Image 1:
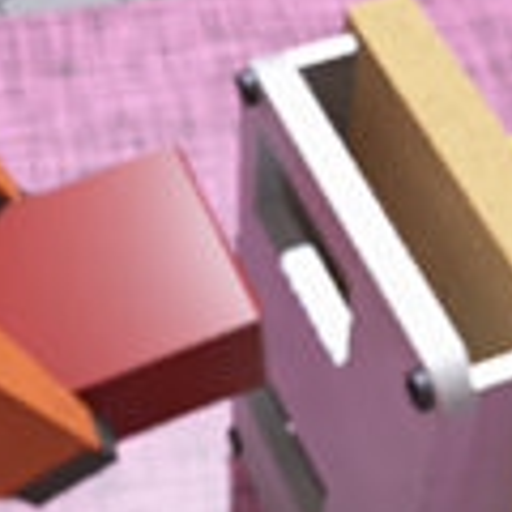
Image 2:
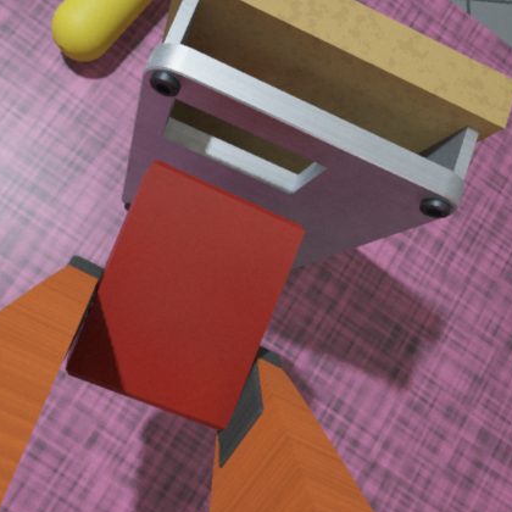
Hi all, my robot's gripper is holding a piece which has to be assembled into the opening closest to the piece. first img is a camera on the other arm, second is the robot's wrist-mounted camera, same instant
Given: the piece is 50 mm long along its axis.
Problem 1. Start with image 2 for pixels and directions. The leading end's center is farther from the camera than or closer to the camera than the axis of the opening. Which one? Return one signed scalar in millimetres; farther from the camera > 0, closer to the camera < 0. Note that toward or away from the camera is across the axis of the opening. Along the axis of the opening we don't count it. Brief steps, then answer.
Image 2: leading end at [220, 198], opening at [238, 151]
Image 1: leading end at [224, 261], opening at [298, 244]
Let g be the gap along the axis, d the offset away from image 2's camera, and s the offset to the right in image 2
s ≈ 0.2 mm
In image 2 it looks 12.1 mm out along the axis: 0.92 g + 0.39 d = 12.1
In image 1 it looks -1.1 mm across the axis (down is positive): 0.66 d + 0.76 s = -1.1
Solving: g = 14.0 mm, d = -1.9 mm
Final answer: -1.9

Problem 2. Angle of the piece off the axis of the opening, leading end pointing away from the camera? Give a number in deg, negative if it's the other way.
-7

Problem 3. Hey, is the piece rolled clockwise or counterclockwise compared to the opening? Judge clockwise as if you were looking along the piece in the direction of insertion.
Clockwise

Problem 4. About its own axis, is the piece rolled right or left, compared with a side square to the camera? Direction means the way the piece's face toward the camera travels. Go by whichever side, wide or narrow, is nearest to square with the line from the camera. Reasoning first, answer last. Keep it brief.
Across its leading end, its midline runs from [153, 168] to [284, 227]
Square to the camera, that would run from [152, 171] to [287, 226]
So it's rolled about 10° right
Final answer: Right

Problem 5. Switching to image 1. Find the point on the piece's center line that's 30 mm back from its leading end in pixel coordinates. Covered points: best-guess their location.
[62, 324]

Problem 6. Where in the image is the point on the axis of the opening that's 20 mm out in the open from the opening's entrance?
[192, 278]

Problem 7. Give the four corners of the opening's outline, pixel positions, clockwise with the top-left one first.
[256, 120], [350, 286], [340, 371], [253, 209]

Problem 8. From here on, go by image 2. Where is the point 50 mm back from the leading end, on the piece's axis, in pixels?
[141, 391]

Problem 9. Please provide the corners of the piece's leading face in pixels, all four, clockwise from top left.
[159, 160], [300, 225], [270, 230], [148, 175]

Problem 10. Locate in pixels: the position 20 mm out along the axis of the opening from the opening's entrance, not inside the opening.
[209, 222]

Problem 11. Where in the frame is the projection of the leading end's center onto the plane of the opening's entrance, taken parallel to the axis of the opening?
[240, 148]

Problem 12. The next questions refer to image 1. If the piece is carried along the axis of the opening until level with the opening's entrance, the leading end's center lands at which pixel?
[298, 237]

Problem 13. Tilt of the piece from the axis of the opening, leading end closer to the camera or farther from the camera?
Closer

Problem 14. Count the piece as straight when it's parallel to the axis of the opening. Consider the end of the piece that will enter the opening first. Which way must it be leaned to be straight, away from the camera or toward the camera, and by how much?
Away from the camera, 5°

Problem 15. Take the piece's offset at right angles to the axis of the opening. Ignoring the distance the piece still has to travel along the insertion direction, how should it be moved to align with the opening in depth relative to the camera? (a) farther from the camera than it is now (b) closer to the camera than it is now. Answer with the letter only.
a

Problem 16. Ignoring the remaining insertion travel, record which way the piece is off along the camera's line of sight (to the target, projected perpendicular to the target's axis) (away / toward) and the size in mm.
Toward, 1.6 mm
